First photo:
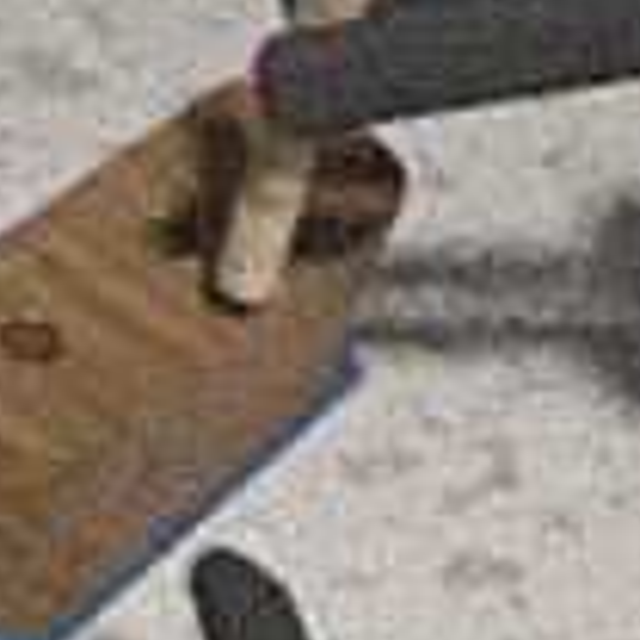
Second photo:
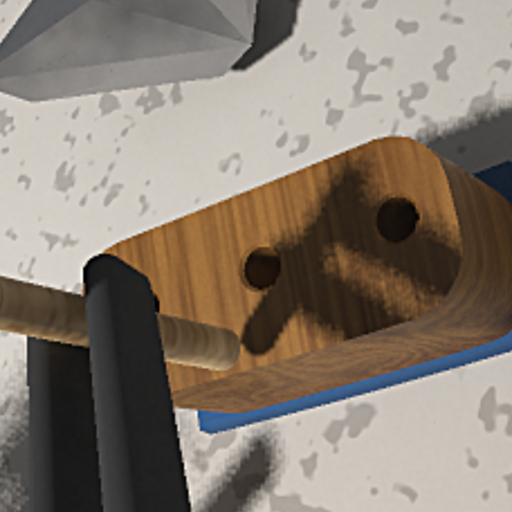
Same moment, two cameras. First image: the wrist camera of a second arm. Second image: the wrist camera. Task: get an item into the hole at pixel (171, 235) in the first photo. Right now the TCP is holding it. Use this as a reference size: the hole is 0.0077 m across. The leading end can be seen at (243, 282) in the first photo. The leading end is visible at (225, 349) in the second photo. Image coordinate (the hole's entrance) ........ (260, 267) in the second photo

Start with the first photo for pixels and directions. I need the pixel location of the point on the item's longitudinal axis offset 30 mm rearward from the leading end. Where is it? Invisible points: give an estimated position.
(306, 79)
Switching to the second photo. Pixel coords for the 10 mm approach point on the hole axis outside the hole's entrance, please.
(229, 257)
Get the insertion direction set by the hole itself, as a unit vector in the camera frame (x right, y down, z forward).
[0.69, 0.22, 0.69]
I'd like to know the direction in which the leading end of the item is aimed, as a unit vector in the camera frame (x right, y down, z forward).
[0.71, 0.23, 0.66]
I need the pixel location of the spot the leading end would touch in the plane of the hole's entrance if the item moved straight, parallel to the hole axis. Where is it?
(246, 353)
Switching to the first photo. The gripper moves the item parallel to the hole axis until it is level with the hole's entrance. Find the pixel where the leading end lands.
(229, 320)
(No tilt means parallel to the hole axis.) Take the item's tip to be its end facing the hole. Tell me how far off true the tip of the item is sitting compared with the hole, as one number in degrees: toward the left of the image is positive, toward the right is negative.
-2°
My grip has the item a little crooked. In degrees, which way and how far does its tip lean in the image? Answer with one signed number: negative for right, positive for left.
-2°
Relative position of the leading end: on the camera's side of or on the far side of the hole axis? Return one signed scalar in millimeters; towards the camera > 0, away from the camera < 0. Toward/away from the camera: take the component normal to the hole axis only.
11
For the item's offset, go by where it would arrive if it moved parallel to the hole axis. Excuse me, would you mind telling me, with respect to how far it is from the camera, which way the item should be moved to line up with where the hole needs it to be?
Farther from the camera
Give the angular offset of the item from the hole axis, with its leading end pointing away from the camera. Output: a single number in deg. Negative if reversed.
1
